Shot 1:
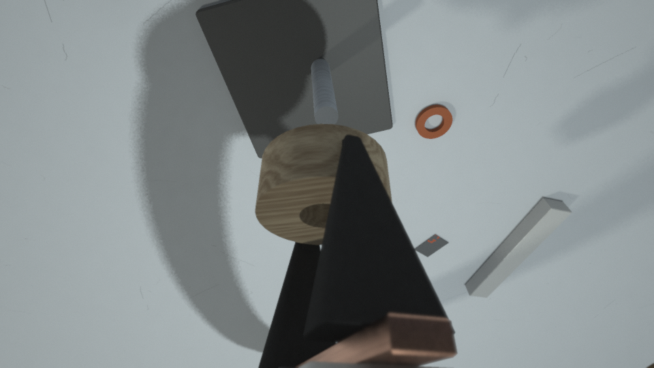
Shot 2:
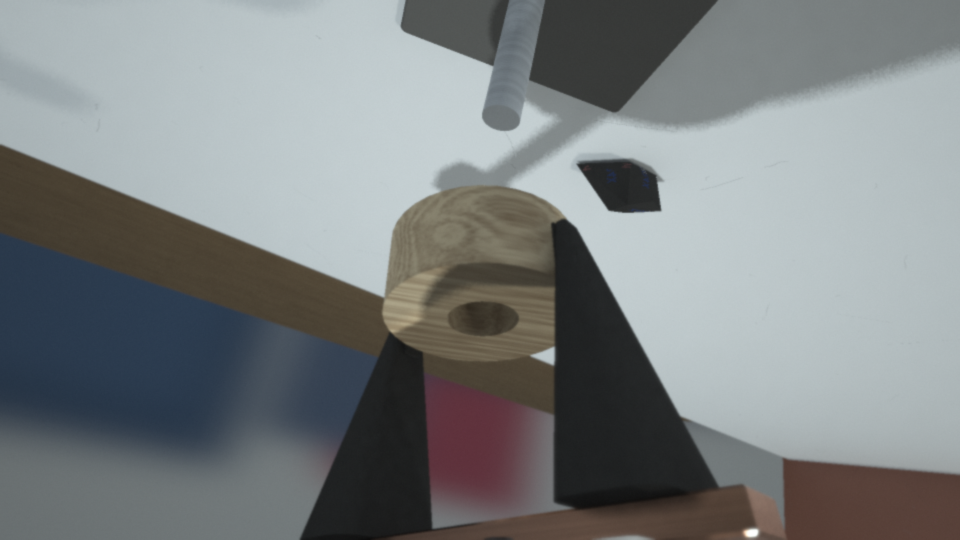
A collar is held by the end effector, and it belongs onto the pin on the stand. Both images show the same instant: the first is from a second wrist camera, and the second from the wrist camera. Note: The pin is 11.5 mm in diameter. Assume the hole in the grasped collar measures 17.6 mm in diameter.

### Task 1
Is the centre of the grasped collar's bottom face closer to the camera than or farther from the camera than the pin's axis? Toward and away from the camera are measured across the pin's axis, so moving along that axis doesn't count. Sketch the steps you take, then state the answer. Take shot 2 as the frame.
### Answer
Shot 2: leading end at (482, 247), pin at (500, 118)
Shot 1: leading end at (324, 167), pin at (326, 117)
Let g be the gap along the axis, d the offset away from shot 2's camera, and s the offset to the right in shot 2
s ≈ 2.7 mm
In shot 2 it looks 33.4 mm out along the axis: 0.78 g + 0.62 d - 0.01 s = 33.4
In shot 1 it looks 18.9 mm out along the axis: 0.49 g - 0.83 d + 0.27 s = 18.9
Solving: g = 41.0 mm, d = 2.3 mm
So: Farther
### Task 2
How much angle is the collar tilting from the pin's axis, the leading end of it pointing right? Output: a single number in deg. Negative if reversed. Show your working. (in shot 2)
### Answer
Leading end at (482, 247)
20 mm back along its center line: (482, 312)
If it were straight, that would be at (467, 318)
The difference has a component of 13.5 px right
At about 4.01 px/mm, that's 13.5 / 4.01 = 3.4 mm
Its back end leans asin(3.4 / 20) = 10° that way, so its leading end points left
So: -10
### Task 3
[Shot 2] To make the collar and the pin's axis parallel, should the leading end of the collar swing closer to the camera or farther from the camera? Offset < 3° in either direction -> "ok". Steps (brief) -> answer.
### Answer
If it were straight, the collar would be seen about 66° from end-on
It's seen about 53° from end-on
Its back end leans 66 - 53 = 13° closer to the camera, so its leading end points farther from the camera
So: Closer
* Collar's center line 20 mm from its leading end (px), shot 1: (324, 211)
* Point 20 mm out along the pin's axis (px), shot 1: (329, 139)
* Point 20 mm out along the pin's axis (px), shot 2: (488, 175)
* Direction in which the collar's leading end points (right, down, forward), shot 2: [0.00, -0.82, 0.57]
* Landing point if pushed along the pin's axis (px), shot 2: (508, 125)
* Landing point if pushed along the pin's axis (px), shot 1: (319, 115)
